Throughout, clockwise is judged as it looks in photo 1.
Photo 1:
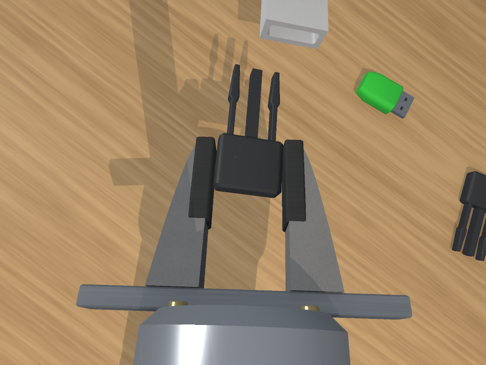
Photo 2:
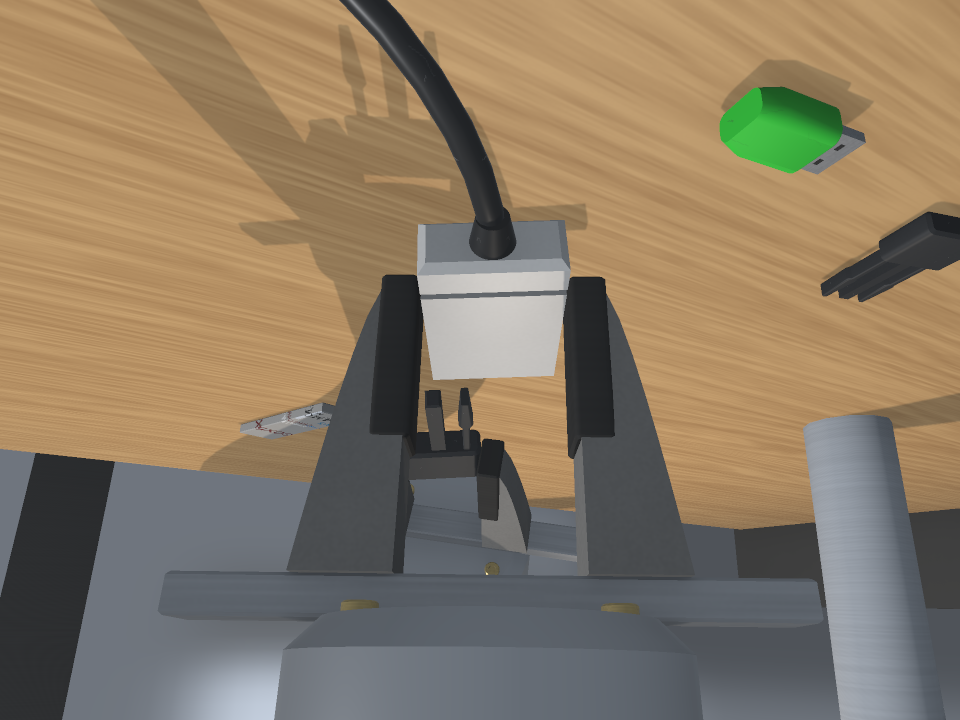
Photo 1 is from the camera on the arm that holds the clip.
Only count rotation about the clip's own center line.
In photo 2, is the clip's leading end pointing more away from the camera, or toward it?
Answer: toward
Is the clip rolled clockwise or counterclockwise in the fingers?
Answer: clockwise
